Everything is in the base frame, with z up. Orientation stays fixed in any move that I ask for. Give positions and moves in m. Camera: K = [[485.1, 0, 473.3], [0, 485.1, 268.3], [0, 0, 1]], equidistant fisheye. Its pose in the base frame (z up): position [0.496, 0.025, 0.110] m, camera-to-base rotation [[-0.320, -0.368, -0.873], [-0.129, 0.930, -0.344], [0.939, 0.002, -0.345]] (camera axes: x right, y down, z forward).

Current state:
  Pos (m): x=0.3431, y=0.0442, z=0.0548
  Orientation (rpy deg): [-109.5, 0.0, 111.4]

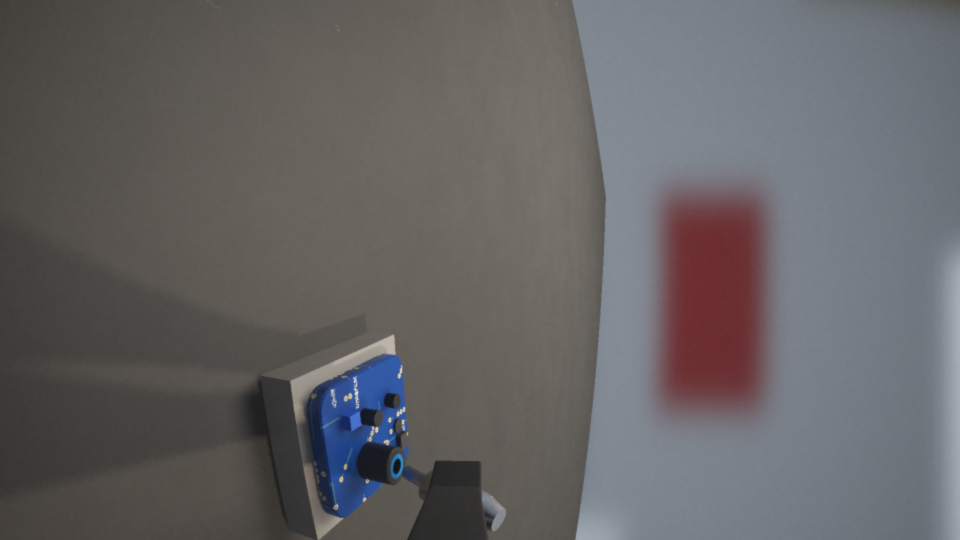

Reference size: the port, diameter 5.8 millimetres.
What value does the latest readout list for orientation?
[-109.5, 0.0, 111.4]

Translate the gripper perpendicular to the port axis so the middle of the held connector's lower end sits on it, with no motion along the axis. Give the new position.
x=0.3438, y=0.0433, z=0.0548
